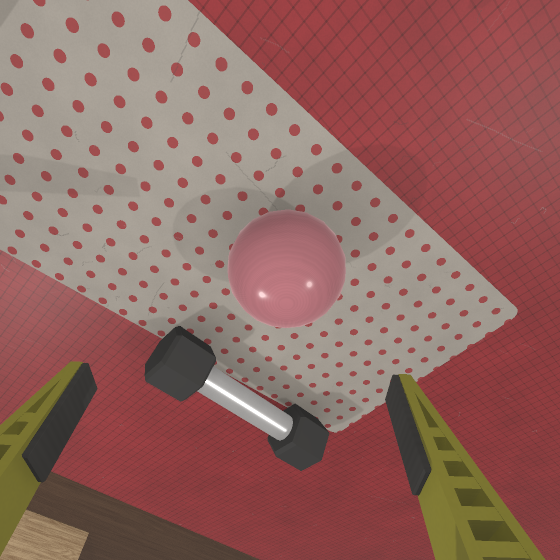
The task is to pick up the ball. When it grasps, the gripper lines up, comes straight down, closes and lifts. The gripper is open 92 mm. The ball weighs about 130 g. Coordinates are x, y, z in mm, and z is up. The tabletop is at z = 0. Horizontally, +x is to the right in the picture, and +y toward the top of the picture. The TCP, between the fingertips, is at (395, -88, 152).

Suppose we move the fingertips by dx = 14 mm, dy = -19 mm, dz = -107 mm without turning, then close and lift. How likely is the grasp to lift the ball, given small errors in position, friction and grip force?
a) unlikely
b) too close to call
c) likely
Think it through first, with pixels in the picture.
Open fingertips: (209, 259) and (363, 266)
Their height above the table: 45 mm
Way in: clear.
The fingers overlap it by 28 mm from their tips.
Width at the pads: 69 mm
Once gripped, the pads press on it about 15° from head-on.
Weight: about 130 g
Center of mass: (286, 268), 9 mm horizontally from the middle of where it's gripped
The pads can hold that.
Answer: c
